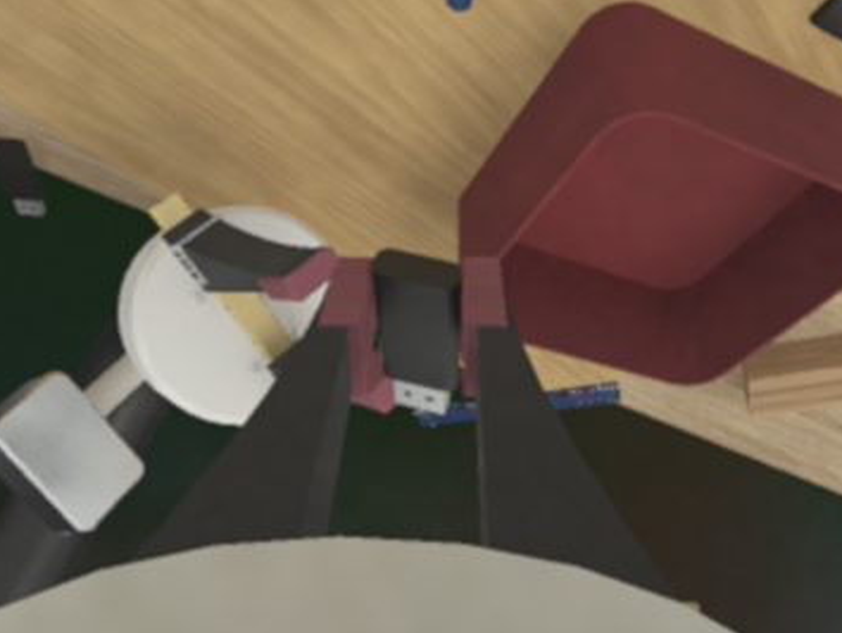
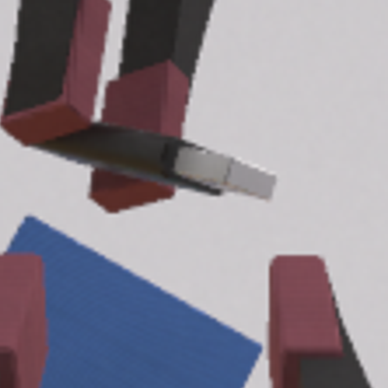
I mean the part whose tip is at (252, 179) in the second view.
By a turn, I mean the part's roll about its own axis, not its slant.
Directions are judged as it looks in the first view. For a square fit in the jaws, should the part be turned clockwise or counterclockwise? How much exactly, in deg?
counterclockwise, 16°
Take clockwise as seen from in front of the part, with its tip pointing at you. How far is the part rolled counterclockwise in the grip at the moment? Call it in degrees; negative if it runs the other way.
16
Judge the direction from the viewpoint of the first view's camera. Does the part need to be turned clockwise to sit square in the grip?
no
